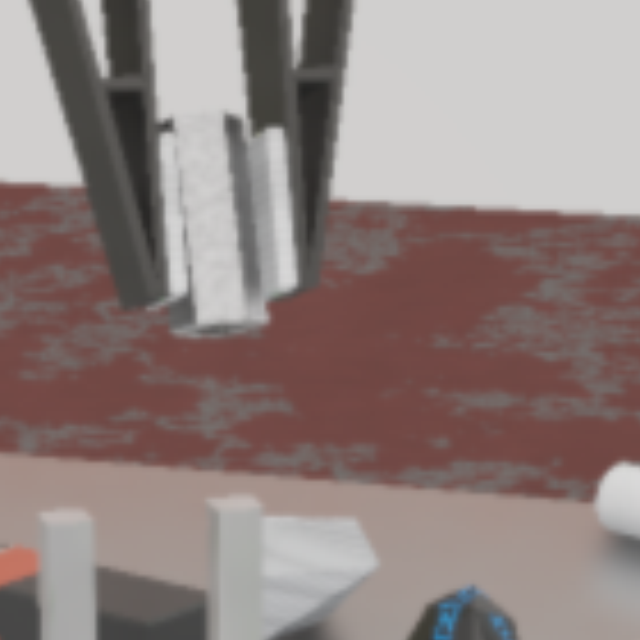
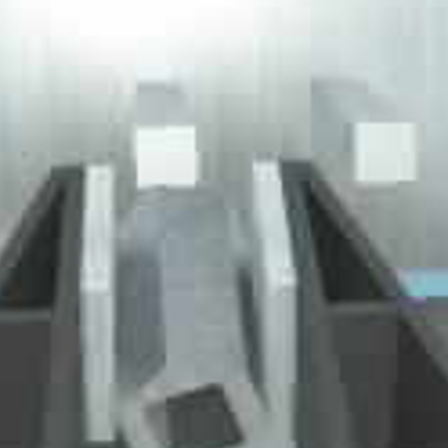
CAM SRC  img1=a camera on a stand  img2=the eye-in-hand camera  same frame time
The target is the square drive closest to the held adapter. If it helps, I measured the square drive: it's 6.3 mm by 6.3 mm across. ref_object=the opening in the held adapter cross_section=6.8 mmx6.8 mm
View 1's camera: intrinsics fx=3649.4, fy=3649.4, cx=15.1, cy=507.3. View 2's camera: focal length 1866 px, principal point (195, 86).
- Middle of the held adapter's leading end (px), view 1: (218, 329)
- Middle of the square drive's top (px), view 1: (234, 503)
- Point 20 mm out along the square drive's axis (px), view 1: (234, 358)
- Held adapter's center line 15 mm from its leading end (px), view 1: (206, 219)
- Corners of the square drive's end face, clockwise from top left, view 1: (205, 498), (251, 495), (264, 507), (218, 511)
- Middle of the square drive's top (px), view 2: (166, 156)
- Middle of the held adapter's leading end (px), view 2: (180, 237)
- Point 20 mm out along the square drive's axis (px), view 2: (170, 186)
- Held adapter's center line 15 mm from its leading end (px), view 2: (187, 329)
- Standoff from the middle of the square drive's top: 23.0 mm
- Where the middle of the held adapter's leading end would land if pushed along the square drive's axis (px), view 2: (175, 197)
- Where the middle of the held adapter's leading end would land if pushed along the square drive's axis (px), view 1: (219, 495)

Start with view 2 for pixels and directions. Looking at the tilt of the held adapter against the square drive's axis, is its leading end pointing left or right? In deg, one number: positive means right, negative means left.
-1

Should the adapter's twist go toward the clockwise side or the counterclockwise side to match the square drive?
clockwise

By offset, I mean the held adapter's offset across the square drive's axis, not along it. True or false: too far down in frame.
True

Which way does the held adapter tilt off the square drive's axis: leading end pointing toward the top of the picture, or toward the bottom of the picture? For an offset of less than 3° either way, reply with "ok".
Up

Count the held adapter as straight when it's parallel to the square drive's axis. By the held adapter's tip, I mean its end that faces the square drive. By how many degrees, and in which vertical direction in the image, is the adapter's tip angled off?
22° up

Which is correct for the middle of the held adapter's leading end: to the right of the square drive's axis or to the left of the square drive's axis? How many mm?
0.9 mm right

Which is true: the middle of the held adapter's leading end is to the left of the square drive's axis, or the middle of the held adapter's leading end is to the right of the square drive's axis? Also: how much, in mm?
0.9 mm right
